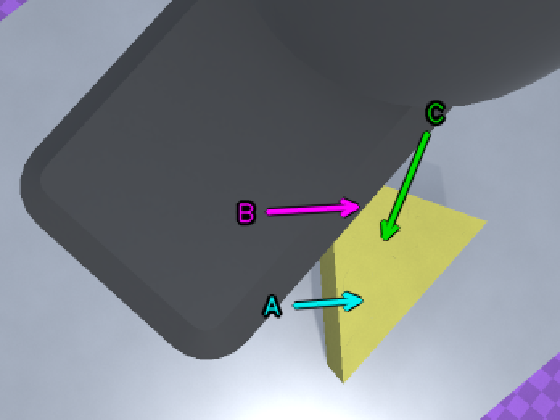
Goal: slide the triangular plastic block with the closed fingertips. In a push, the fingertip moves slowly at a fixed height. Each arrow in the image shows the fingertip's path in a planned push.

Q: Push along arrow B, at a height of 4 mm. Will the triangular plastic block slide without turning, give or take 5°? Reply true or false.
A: false
